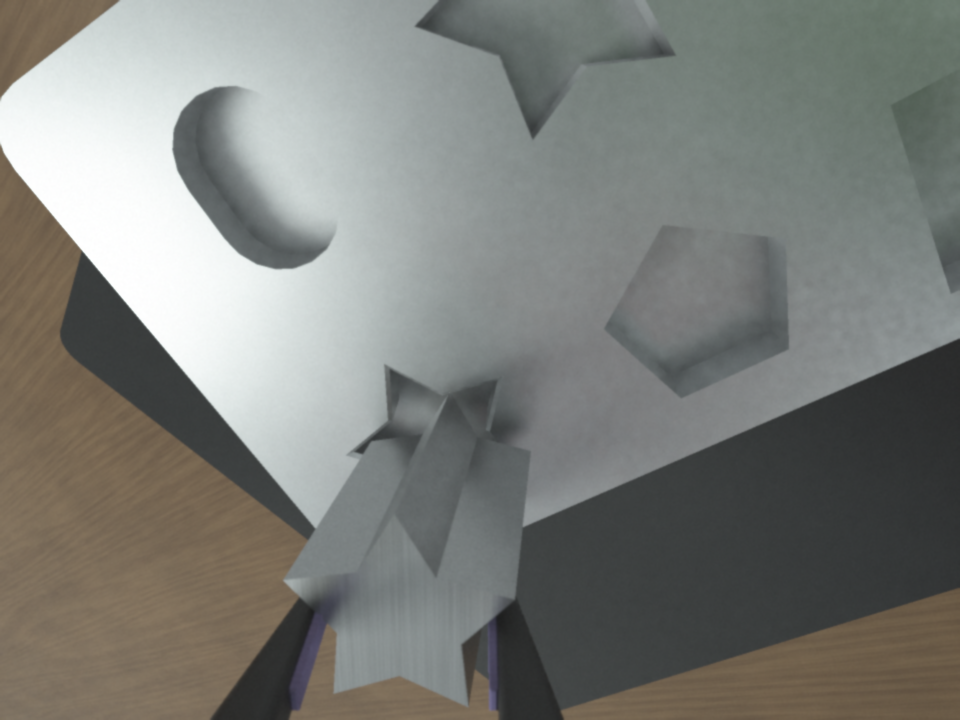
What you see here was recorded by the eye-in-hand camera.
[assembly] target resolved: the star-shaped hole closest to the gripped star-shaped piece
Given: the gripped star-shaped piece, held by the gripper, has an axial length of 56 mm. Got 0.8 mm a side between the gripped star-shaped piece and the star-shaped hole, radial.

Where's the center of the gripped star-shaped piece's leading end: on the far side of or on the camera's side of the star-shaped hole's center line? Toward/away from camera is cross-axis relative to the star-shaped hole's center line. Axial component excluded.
far side
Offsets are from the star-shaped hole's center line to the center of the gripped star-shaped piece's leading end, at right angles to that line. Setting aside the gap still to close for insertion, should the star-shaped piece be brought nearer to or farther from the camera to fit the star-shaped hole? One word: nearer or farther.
nearer
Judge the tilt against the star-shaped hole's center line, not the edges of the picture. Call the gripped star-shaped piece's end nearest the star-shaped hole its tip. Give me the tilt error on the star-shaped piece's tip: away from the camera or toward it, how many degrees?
Away from the camera, 7°
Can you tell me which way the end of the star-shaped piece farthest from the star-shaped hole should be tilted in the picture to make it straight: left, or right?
Right
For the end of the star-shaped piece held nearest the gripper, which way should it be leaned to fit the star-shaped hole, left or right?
right
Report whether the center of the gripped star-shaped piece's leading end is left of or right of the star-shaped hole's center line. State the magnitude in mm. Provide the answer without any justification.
right, 4.2 mm
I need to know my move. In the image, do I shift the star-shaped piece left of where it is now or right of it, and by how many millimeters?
Left of it, 4.2 mm
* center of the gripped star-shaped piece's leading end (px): (450, 469)
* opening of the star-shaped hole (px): (437, 440)
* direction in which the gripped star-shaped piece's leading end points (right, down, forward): [0.12, -0.31, 0.94]
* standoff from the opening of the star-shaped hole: 5.8 mm
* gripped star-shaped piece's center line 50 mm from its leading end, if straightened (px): (427, 630)
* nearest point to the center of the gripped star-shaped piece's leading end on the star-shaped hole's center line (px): (435, 452)
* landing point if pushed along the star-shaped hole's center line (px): (452, 456)
